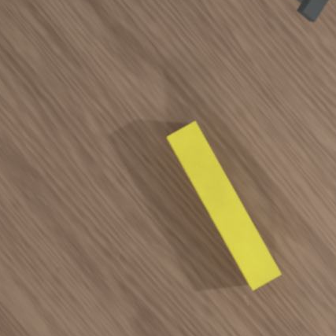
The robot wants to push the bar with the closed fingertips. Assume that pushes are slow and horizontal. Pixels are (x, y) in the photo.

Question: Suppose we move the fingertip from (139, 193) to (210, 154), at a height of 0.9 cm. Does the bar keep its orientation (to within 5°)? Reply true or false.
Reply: false
